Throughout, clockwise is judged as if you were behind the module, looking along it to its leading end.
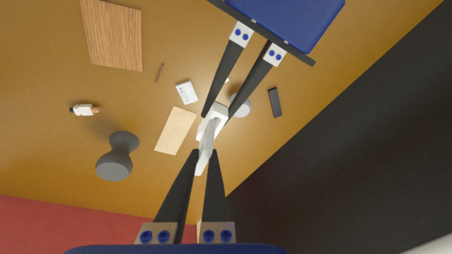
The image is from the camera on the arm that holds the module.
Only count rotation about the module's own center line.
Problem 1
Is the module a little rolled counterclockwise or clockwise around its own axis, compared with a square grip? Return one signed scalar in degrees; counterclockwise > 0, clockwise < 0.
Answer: -22
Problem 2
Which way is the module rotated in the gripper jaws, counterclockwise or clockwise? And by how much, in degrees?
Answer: Clockwise, 22°
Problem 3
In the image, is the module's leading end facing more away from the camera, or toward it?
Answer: Away
